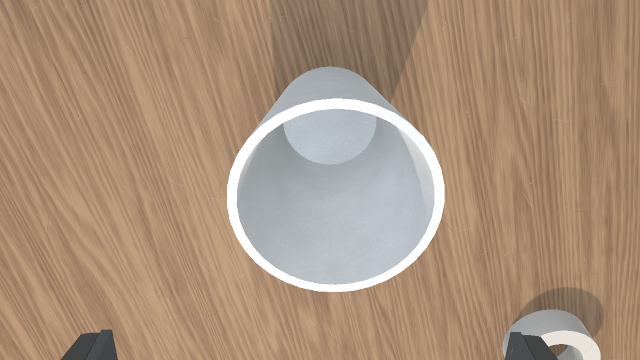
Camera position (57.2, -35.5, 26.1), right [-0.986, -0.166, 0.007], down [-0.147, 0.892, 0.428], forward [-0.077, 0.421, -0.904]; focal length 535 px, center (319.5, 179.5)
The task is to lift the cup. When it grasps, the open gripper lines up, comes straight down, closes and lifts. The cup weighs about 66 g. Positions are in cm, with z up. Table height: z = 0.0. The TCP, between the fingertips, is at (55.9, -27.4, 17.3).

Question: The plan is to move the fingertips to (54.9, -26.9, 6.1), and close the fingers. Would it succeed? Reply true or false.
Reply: true

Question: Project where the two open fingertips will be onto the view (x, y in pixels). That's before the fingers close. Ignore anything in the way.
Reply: (233, 164) and (436, 166)

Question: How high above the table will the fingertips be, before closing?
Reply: 6.1 cm
